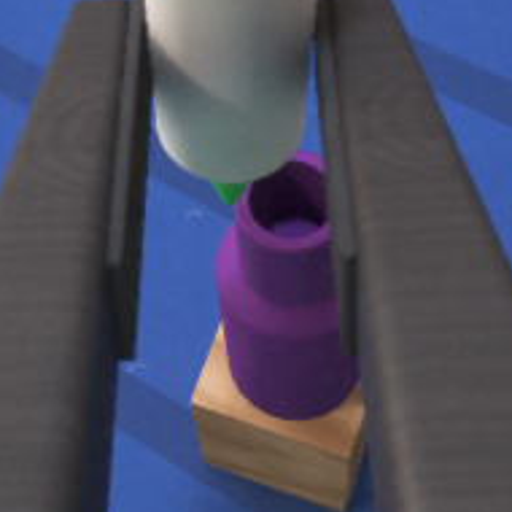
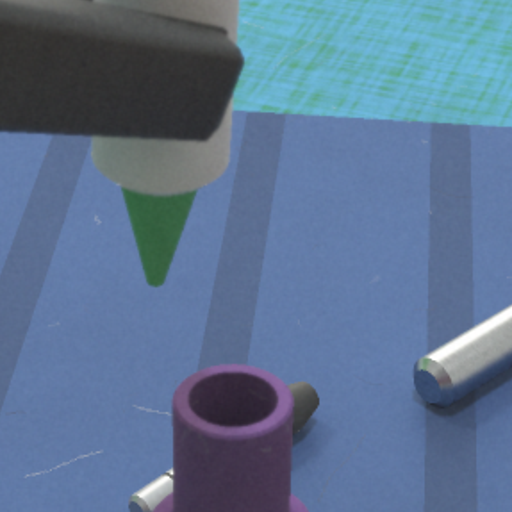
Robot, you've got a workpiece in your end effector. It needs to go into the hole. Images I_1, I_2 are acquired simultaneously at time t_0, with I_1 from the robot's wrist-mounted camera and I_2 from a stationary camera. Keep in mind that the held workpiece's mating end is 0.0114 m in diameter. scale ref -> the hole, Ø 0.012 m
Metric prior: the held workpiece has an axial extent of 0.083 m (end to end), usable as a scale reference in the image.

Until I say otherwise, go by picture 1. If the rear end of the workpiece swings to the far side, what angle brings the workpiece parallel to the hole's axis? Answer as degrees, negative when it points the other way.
-1
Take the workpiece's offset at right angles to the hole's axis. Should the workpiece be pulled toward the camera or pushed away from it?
pushed
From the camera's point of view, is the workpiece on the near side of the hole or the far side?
The near side.
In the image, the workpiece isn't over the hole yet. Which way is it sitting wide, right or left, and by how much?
Left, 7.9 mm
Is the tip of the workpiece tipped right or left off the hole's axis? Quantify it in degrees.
3 degrees left
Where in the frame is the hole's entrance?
(291, 198)
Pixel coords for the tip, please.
(230, 196)
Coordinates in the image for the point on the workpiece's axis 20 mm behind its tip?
(230, 114)
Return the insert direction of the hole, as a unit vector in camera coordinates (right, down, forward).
[0.10, 0.54, 0.84]
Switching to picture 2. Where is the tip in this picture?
(155, 281)
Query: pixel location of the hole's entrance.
(233, 398)
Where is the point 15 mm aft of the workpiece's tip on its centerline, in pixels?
(159, 184)
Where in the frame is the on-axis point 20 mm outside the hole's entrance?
(235, 272)
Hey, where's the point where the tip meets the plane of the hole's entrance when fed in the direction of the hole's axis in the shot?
(156, 382)
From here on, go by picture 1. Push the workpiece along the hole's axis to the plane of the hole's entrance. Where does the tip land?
(236, 250)
